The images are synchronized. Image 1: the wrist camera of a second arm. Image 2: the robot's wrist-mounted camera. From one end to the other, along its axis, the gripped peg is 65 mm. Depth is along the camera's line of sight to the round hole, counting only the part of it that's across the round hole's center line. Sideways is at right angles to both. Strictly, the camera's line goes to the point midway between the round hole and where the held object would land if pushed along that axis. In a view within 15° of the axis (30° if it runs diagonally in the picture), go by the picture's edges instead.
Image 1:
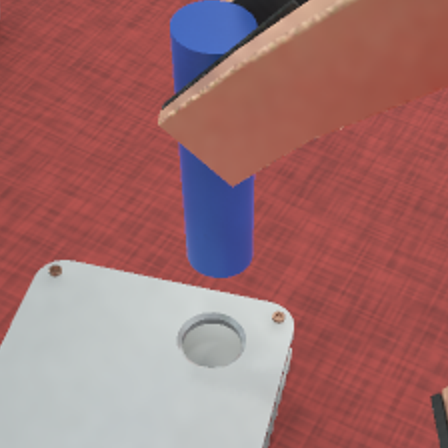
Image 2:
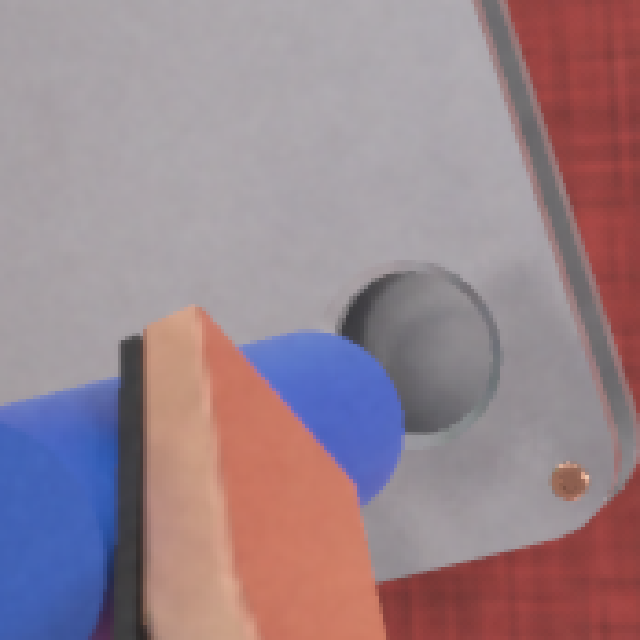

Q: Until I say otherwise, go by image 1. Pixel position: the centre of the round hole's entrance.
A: [211, 340]
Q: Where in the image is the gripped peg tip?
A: [220, 252]
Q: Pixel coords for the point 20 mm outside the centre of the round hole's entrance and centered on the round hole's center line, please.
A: [209, 298]
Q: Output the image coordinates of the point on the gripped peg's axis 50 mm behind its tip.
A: [215, 91]
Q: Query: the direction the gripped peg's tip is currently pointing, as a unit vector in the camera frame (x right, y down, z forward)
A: [-0.07, 0.52, 0.85]
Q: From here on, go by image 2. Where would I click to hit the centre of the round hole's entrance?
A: [407, 354]
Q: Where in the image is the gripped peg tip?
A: [311, 425]
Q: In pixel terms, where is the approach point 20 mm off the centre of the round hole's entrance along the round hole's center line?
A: [352, 374]
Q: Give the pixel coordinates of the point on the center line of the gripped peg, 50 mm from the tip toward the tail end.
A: [80, 517]
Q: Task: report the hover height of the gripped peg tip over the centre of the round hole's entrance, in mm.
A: 38.6 mm
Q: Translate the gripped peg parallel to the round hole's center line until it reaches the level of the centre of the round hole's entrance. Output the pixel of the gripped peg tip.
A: [424, 378]
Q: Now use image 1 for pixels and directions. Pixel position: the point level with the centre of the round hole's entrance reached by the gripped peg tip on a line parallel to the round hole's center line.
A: [222, 339]
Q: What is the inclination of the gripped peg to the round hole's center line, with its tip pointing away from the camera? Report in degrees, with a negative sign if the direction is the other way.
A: -0.6
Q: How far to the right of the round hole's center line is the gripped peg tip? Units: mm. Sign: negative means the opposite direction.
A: 3.2
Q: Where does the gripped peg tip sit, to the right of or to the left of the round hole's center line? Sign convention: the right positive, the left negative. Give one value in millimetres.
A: 3.2
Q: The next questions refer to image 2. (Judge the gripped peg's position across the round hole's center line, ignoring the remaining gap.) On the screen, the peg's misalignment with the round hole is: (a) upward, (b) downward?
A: (b) downward
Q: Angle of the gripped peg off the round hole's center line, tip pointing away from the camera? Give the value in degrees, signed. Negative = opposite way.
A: 0.5
